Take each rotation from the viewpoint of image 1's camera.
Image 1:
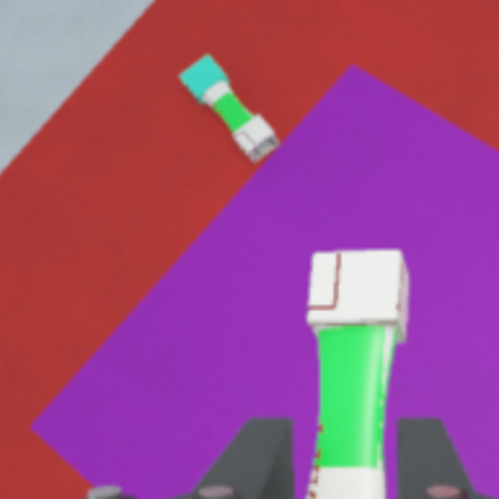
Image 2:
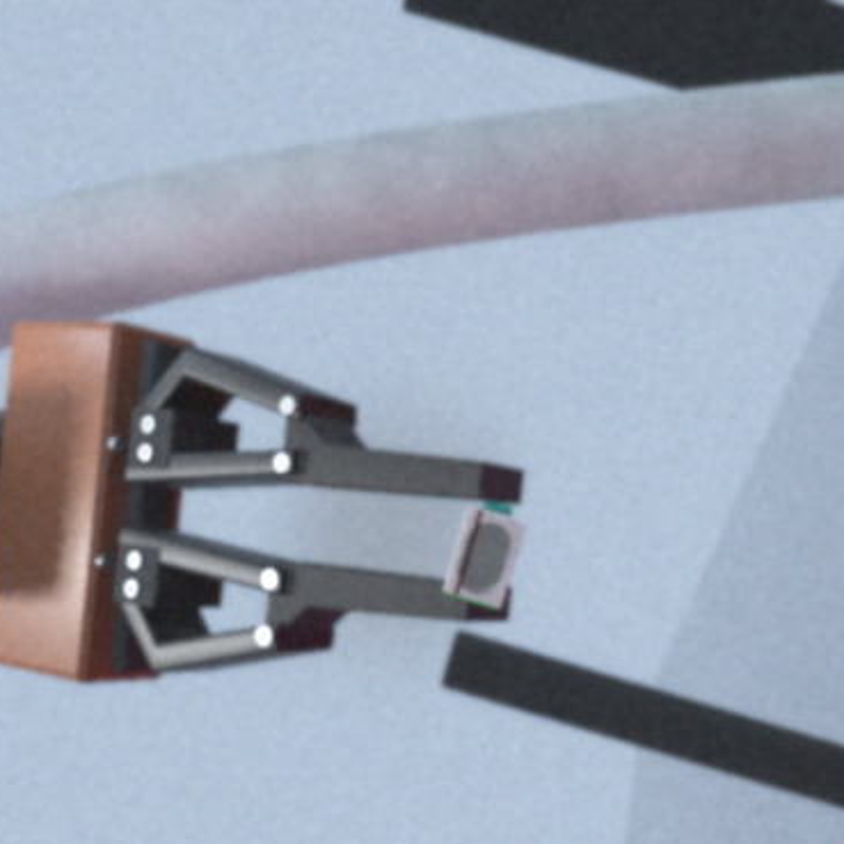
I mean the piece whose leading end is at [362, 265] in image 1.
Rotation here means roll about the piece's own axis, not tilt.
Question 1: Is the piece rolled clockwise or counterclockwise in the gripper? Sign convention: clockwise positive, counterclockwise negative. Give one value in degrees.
-11

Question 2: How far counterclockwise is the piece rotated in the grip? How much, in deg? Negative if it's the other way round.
11
